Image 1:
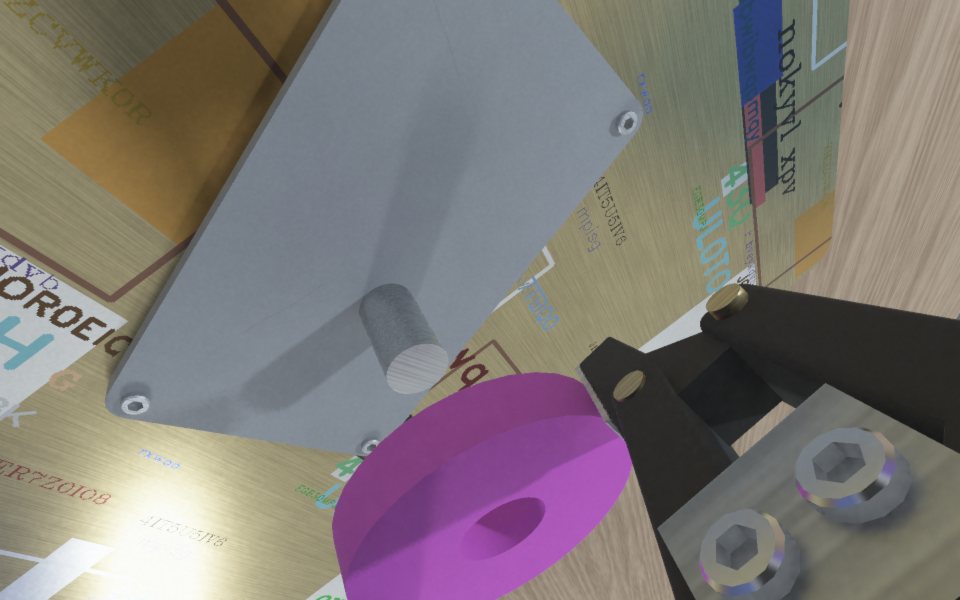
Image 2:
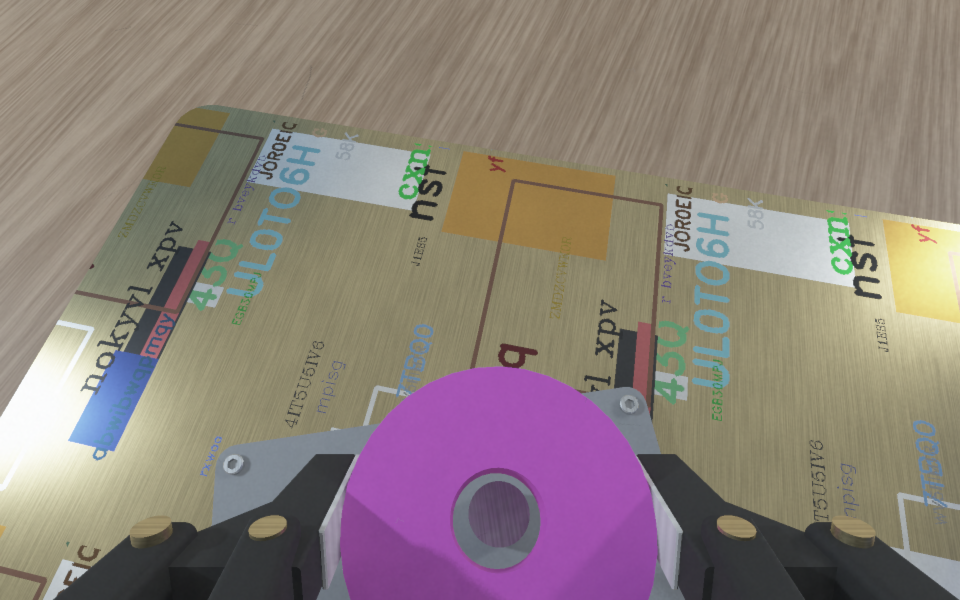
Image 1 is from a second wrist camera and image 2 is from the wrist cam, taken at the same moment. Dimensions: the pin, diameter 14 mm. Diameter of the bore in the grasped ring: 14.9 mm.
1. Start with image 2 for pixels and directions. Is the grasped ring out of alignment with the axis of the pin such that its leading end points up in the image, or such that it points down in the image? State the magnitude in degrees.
0°

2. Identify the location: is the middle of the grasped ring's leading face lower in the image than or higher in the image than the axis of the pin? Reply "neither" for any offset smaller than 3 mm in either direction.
neither

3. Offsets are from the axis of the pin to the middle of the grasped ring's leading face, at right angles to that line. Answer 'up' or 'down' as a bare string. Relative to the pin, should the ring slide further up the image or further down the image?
up

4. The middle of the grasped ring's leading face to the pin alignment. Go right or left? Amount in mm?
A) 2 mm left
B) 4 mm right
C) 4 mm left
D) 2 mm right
D

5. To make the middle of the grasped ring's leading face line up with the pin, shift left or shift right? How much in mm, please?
2 mm right

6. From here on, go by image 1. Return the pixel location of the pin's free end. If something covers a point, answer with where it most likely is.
(418, 369)

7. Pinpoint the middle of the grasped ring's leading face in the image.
(479, 481)

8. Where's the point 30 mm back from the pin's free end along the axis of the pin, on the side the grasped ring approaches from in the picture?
(475, 483)

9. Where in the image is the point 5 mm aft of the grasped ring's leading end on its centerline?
(492, 507)

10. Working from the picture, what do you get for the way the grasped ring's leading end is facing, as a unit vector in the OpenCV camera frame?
[-0.42, -0.55, 0.72]

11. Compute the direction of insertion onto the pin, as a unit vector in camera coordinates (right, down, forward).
[-0.42, -0.55, 0.72]

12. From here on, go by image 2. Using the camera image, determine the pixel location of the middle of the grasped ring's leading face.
(496, 519)

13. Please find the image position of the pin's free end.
(499, 513)

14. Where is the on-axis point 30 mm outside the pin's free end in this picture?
(505, 509)

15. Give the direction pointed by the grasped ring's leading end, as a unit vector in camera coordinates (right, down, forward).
[0.00, 0.41, 0.91]

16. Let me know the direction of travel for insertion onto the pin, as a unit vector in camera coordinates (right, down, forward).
[0.00, 0.41, 0.91]

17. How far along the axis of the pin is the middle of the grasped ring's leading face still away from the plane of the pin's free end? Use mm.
31 mm

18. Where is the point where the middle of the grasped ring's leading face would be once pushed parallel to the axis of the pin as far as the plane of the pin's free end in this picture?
(492, 521)

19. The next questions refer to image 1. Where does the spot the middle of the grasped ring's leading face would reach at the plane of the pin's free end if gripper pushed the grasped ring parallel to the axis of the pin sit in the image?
(417, 361)

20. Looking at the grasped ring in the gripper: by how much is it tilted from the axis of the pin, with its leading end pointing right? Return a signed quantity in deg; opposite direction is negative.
0

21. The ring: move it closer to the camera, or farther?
Farther
